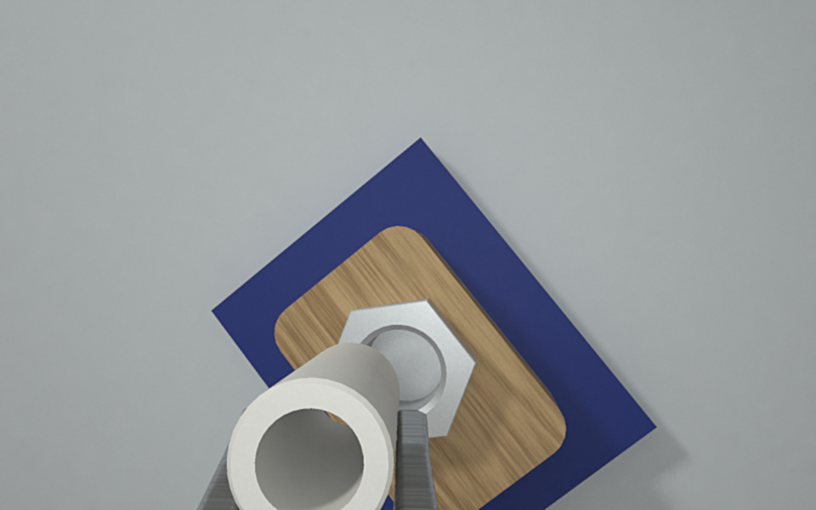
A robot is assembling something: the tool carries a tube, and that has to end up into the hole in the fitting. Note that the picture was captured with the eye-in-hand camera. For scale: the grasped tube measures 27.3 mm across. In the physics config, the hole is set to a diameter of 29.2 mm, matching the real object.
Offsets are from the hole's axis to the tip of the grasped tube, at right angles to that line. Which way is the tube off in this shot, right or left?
It's off to the left.
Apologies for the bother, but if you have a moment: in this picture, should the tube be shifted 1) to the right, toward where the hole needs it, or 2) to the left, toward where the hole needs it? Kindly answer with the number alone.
1
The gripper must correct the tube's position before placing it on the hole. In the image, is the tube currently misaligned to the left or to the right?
To the left
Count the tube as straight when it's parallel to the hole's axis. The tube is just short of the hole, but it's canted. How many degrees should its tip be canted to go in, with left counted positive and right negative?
-7°
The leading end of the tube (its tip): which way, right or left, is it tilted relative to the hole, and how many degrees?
Left, 7°
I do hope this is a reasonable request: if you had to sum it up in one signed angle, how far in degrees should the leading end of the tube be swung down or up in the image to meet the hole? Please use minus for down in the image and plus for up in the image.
+3°
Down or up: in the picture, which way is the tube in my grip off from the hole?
up
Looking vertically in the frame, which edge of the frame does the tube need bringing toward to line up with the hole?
The bottom edge
